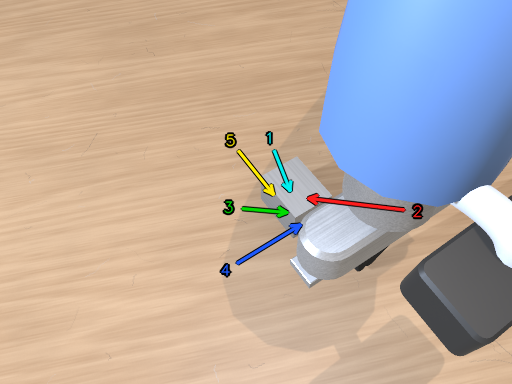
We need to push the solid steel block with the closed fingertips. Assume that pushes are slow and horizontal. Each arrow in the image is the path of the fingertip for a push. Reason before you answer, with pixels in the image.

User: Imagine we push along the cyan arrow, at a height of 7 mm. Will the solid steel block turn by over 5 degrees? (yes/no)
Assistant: Center of mass: (294, 197)
Path: (274, 151) to (290, 190)
The line of the push goes through the center of mass.
That leaves almost no lever to turn it.
Answer: no
